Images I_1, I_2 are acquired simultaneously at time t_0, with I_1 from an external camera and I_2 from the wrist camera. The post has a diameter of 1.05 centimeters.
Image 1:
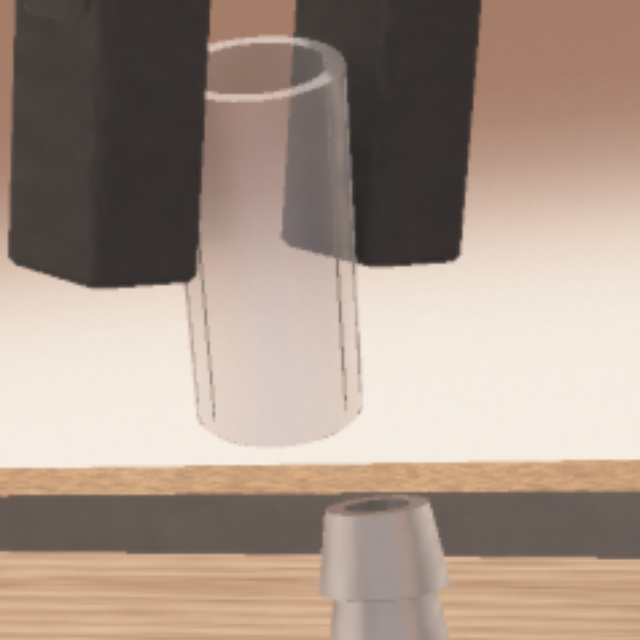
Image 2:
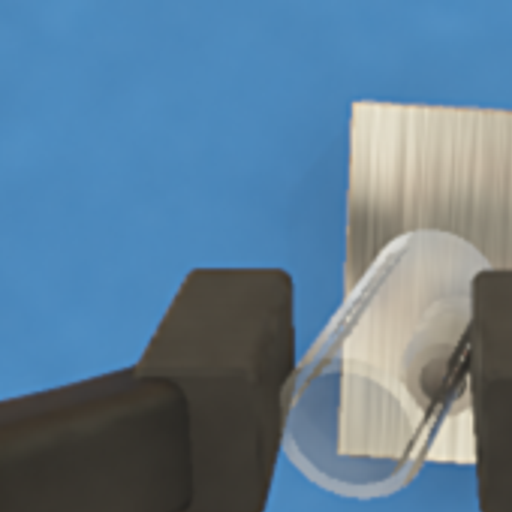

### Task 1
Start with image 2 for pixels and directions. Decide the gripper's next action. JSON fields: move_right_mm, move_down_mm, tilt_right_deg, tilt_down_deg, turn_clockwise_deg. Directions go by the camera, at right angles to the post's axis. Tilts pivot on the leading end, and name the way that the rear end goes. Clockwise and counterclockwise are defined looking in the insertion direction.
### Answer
{"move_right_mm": 0.3, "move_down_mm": 10.8, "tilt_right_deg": 11, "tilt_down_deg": -16, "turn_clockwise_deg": 0}
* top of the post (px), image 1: (377, 505)
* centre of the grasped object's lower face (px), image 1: (279, 409)
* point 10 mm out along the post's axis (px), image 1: (365, 379)
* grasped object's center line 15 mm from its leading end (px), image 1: (267, 238)
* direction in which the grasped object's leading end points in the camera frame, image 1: [0.08, 0.83, 0.55]
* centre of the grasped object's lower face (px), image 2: (435, 291)
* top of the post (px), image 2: (443, 380)
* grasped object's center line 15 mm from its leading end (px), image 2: (395, 356)
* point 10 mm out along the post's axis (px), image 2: (437, 400)
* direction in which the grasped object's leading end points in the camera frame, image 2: [0.24, -0.45, 0.86]
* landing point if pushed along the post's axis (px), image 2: (440, 281)
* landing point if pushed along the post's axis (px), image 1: (288, 496)
